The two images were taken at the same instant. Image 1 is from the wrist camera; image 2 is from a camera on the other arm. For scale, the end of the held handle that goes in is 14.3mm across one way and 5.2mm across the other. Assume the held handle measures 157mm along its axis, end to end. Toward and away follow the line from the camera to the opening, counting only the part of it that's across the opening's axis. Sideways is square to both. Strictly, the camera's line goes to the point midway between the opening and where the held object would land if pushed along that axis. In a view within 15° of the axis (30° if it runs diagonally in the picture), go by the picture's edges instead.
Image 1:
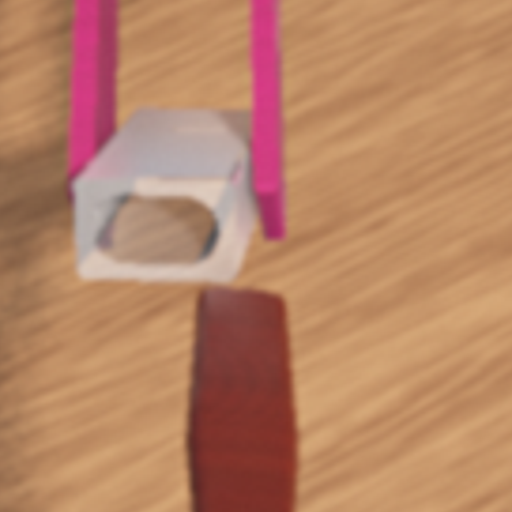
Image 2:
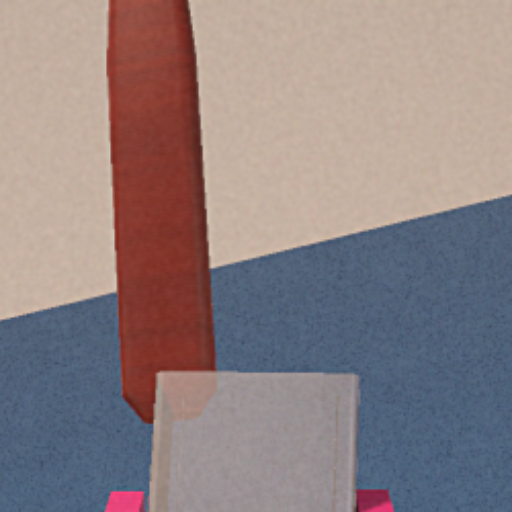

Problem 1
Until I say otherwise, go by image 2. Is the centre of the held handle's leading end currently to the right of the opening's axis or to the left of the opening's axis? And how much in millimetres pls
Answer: 12 mm left
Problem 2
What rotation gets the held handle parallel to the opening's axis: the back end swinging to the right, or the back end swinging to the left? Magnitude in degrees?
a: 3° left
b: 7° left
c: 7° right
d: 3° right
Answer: c
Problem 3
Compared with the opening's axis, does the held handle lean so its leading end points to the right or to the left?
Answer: Right
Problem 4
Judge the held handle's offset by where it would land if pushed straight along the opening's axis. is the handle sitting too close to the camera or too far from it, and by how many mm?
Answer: too far from the camera, 12 mm
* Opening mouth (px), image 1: (155, 230)
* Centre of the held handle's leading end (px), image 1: (241, 297)
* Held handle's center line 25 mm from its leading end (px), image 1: (241, 352)
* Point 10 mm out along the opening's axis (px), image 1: (144, 248)
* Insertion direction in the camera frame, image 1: [0.10, -0.26, 0.96]
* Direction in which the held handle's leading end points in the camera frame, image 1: [-0.02, -0.25, 0.97]
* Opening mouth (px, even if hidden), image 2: (260, 396)
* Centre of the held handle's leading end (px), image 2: (171, 418)
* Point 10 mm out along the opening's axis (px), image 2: (264, 326)
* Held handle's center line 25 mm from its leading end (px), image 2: (162, 258)
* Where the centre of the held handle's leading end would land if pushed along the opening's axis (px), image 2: (171, 422)
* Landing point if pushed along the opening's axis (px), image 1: (241, 296)
